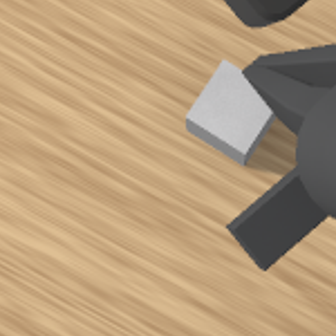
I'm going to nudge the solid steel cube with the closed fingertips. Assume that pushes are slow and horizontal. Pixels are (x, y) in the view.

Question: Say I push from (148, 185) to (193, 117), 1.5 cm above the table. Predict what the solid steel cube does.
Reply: It slides, and turns clockwise by about 15° (seen from above).
